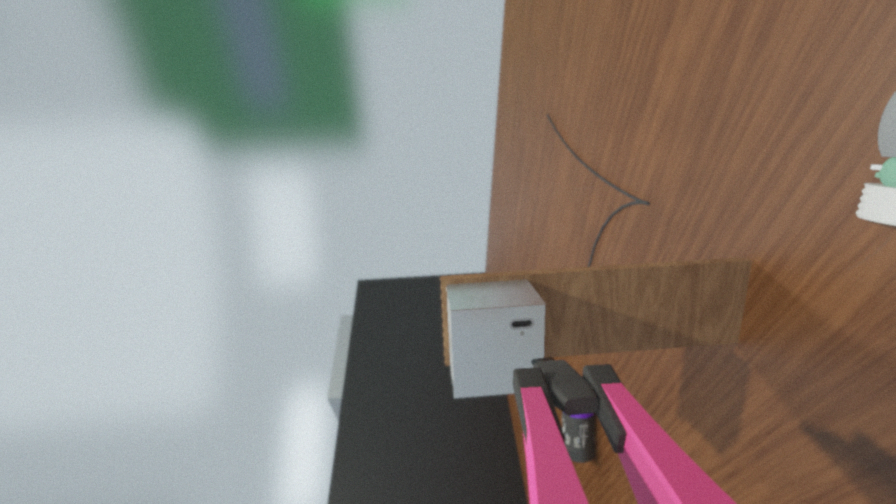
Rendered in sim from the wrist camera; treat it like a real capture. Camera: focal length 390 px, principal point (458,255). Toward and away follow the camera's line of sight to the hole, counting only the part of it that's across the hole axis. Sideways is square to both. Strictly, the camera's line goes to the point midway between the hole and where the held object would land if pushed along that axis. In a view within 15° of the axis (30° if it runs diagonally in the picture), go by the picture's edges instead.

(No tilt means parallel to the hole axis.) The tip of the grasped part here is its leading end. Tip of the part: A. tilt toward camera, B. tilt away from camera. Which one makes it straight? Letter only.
A
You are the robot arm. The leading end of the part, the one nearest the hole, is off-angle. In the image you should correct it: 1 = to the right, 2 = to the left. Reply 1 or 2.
1
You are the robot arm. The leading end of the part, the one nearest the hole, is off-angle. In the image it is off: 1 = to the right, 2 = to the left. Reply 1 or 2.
2
